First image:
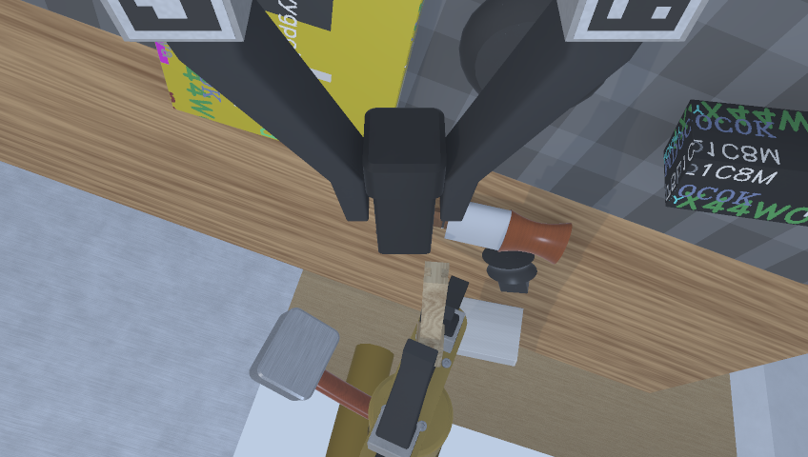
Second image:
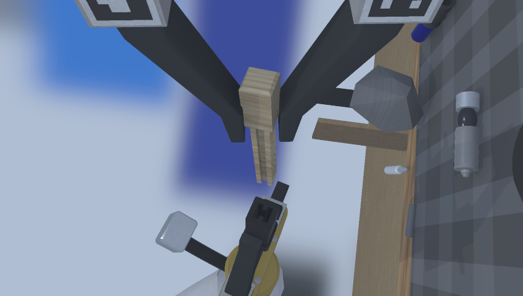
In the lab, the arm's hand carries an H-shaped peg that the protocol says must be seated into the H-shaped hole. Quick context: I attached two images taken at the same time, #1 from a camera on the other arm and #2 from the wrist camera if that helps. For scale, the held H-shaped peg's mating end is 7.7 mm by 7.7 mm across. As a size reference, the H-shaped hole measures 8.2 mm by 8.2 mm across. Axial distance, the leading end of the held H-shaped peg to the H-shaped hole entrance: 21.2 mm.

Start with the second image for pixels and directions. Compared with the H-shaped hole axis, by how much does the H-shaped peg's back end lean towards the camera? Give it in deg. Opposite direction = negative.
-1
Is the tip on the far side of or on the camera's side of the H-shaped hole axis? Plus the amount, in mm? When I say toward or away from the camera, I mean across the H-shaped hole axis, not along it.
Far side, 10.5 mm
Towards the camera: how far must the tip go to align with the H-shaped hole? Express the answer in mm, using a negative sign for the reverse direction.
10.5
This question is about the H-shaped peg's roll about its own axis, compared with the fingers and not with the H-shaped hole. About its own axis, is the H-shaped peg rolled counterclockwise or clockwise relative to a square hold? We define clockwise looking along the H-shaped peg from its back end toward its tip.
Clockwise
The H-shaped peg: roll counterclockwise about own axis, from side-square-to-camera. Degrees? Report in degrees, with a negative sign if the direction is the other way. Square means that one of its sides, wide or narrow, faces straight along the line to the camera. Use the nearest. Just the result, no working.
-21
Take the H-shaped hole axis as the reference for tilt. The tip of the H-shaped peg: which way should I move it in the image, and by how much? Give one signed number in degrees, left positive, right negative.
6°
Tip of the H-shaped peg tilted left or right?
Right
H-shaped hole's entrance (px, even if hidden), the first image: x=404, y=230
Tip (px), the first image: x=436, y=272
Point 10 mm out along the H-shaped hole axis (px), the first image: x=404, y=246
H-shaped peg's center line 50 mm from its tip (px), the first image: x=430, y=336
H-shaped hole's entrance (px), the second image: x=263, y=212
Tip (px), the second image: x=266, y=177
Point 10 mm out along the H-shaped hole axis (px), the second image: x=264, y=206
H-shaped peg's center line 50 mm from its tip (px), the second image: x=262, y=114
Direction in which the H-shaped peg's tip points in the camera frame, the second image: [0.05, 0.53, 0.85]
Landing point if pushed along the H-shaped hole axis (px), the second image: x=264, y=194
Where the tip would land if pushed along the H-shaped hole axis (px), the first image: x=440, y=241
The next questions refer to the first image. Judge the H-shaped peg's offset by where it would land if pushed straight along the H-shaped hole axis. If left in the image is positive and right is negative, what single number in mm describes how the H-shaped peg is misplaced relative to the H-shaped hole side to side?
-10.2 mm
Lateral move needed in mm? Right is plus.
-10.2 mm
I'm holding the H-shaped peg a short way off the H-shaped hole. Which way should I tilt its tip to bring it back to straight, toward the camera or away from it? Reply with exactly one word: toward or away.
toward
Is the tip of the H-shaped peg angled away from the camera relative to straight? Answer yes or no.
yes
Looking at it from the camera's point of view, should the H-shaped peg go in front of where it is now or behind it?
behind
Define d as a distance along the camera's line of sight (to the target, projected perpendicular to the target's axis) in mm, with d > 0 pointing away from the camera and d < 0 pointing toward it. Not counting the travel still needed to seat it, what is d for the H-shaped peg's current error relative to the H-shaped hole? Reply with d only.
-2.6
